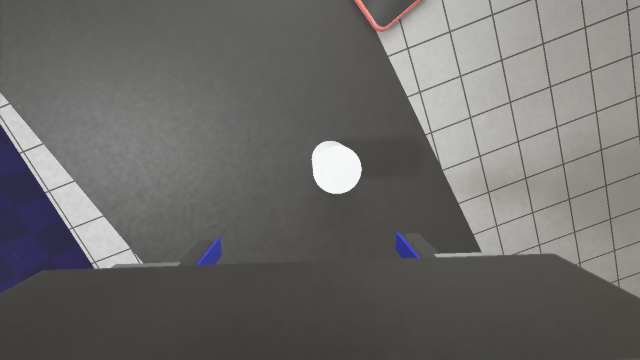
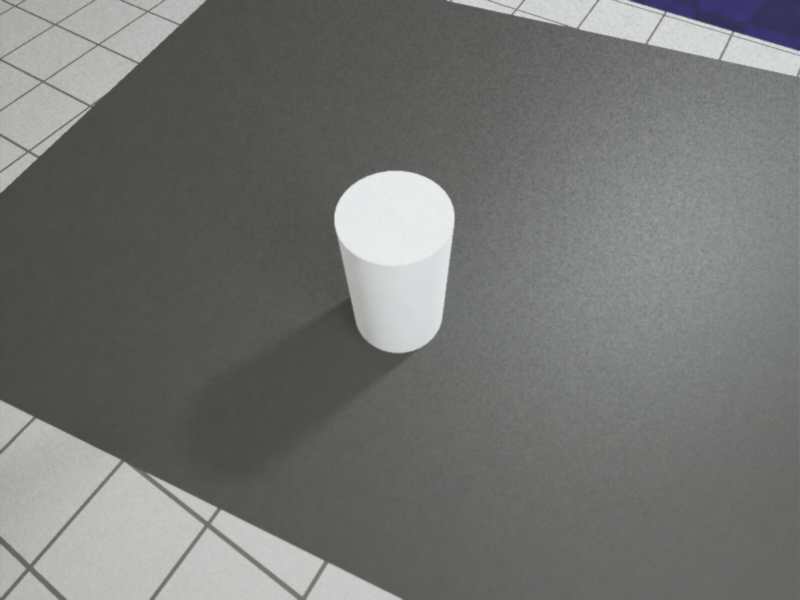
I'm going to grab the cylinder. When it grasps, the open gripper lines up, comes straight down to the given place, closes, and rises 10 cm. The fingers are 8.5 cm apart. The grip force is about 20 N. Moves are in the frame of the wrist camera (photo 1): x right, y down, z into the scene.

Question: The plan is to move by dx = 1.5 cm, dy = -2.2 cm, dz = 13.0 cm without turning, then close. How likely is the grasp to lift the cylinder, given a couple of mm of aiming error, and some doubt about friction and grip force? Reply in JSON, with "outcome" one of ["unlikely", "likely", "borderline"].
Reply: {"outcome": "unlikely"}

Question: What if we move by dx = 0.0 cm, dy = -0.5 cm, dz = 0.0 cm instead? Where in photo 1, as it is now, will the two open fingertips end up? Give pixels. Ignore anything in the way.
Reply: (221, 236) and (395, 231)

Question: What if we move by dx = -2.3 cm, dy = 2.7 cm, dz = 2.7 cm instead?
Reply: (199, 279) and (343, 274)
